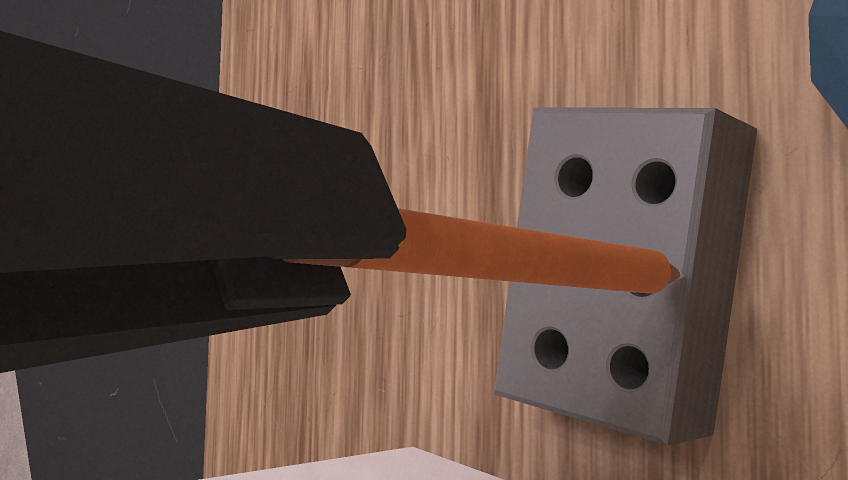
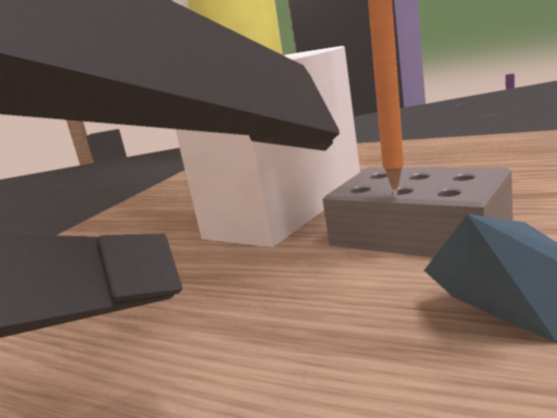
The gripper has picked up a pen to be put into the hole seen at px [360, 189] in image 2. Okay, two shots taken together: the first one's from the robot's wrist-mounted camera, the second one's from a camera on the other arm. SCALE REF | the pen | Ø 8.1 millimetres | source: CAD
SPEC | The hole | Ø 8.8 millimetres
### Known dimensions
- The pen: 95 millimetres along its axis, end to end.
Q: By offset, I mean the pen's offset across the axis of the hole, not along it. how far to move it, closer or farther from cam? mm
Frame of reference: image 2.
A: farther, 17.5 mm
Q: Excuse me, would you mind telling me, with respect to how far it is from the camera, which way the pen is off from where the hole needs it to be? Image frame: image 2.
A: Too near the camera
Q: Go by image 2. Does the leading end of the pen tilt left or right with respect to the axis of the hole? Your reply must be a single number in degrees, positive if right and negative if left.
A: -1
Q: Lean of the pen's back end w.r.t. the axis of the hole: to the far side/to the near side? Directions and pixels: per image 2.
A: Far side
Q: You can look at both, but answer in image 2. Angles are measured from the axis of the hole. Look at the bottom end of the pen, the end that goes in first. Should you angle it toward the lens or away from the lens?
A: away
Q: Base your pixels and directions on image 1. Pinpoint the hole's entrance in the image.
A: (627, 367)
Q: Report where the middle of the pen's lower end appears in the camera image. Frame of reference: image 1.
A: (681, 275)
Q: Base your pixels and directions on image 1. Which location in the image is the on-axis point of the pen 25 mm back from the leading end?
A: (613, 267)
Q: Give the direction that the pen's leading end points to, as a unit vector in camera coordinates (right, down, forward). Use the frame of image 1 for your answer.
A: [0.69, 0.09, 0.72]
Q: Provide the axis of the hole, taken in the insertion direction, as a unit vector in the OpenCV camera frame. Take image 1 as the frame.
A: [0.66, 0.08, 0.75]
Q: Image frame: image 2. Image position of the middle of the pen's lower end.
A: (395, 195)
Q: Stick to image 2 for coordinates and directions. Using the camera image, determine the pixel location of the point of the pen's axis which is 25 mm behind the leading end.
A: (390, 133)
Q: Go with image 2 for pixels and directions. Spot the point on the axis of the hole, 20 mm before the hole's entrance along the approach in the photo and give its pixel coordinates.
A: (354, 144)
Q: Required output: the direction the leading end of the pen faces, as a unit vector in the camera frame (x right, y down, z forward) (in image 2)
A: [0.14, 0.95, 0.29]
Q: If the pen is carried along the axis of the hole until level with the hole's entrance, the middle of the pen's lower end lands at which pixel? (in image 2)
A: (395, 198)
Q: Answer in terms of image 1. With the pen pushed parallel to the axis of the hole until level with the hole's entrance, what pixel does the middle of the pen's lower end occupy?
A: (684, 275)
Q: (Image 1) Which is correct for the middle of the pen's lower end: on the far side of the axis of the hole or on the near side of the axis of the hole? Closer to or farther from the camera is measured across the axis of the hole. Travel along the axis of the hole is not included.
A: Near side
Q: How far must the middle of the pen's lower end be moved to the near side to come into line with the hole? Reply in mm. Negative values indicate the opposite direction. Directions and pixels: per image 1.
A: -12.5
